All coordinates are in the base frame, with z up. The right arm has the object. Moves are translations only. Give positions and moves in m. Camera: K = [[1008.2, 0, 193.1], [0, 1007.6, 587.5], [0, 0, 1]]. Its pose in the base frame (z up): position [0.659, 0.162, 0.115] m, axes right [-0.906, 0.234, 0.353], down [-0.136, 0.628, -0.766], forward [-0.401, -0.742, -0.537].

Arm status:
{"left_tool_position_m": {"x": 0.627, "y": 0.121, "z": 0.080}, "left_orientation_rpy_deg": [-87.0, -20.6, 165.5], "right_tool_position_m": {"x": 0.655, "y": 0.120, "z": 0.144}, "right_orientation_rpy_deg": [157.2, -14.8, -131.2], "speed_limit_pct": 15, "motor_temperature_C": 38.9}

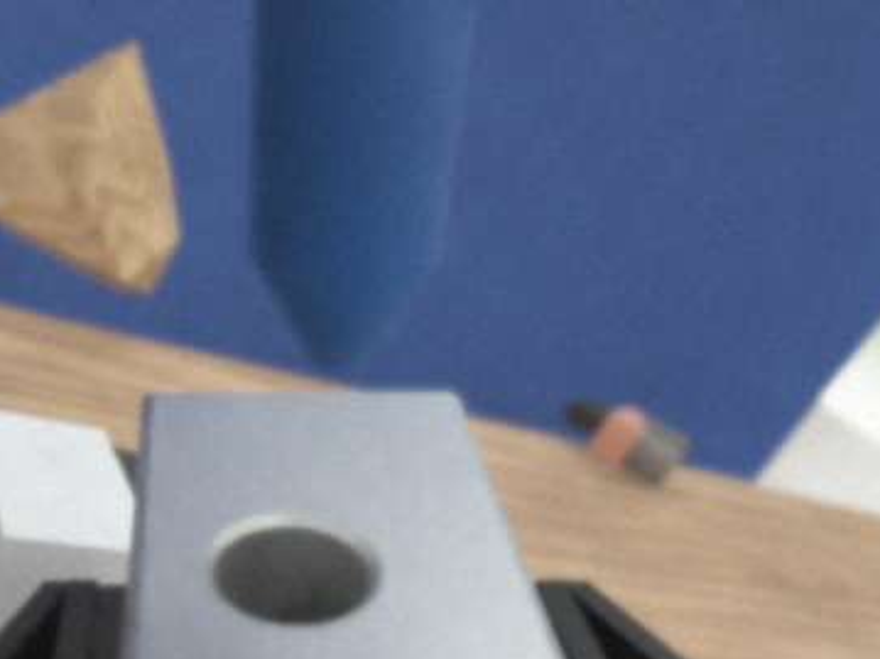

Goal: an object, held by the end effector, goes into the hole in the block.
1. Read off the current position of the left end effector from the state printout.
{"x": 0.627, "y": 0.121, "z": 0.080}
